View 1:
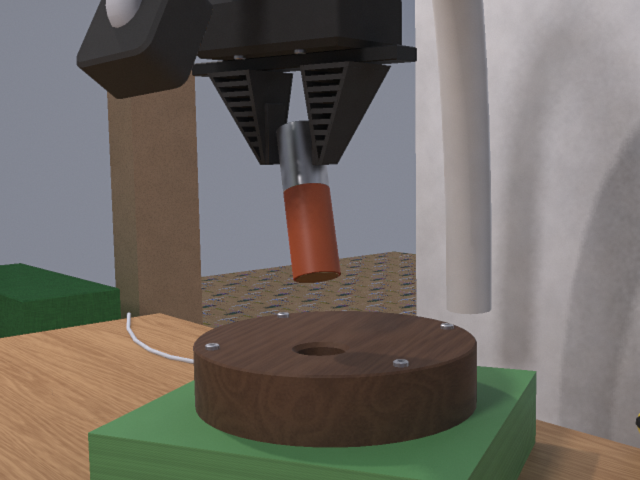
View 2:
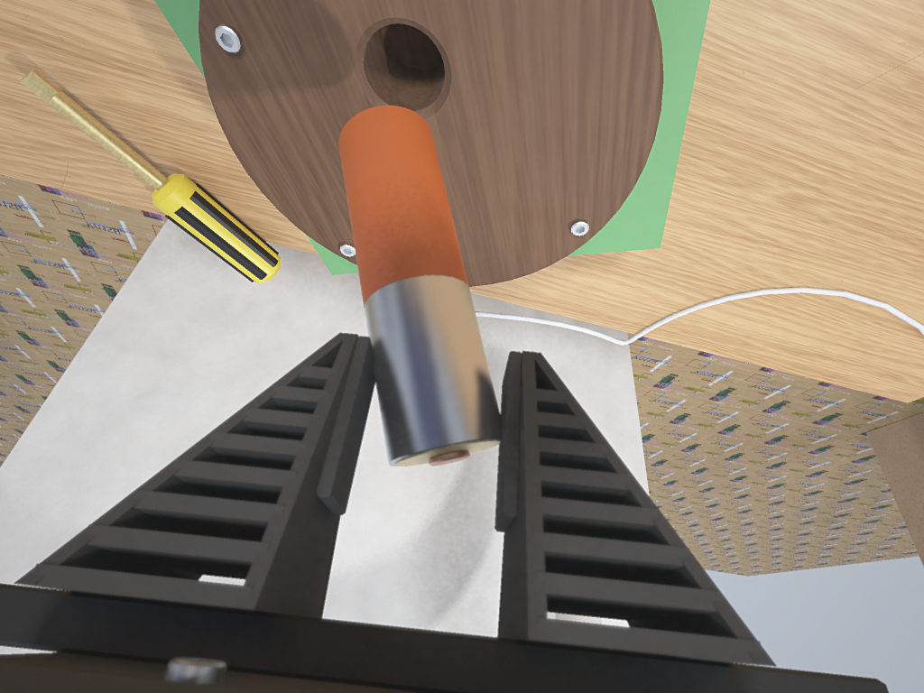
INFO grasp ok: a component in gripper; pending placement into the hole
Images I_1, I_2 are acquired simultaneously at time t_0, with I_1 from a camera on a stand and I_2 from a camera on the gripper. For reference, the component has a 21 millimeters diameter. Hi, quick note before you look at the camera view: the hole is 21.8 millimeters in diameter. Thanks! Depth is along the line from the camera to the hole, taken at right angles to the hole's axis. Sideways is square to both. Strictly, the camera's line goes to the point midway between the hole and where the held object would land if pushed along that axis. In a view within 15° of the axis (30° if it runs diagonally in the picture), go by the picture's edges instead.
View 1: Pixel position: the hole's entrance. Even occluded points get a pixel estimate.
[321, 348]

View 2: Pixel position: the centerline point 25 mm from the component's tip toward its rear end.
[405, 237]

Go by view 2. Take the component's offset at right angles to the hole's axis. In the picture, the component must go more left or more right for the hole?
More left

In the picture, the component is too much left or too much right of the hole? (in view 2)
Too much right

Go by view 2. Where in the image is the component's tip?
[386, 143]

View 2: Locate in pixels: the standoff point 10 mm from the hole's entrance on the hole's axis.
[396, 94]

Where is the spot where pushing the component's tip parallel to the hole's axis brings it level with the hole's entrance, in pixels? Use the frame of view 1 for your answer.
[318, 348]

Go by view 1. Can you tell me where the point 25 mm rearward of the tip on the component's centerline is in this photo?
[310, 223]

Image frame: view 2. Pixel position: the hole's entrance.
[403, 74]

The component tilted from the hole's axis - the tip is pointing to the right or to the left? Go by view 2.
Left

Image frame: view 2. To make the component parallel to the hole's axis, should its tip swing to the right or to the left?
Right

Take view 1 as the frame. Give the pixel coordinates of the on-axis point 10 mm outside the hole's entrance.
[320, 326]

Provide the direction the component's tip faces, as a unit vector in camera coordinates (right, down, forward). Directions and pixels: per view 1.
[0.12, 0.96, -0.26]

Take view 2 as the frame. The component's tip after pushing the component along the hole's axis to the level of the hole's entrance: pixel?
[408, 74]

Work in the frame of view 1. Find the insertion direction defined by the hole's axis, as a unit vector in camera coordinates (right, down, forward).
[0.02, 0.99, 0.11]

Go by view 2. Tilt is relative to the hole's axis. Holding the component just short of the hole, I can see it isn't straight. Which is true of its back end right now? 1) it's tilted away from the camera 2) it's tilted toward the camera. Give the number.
1

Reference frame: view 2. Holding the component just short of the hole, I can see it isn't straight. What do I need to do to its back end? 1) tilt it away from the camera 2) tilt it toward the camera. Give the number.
2

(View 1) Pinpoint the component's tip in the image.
[317, 277]

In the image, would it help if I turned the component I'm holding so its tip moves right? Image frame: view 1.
No

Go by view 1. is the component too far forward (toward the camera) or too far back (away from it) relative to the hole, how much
too far back, 0.9 mm

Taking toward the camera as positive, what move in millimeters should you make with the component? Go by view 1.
0.9 mm
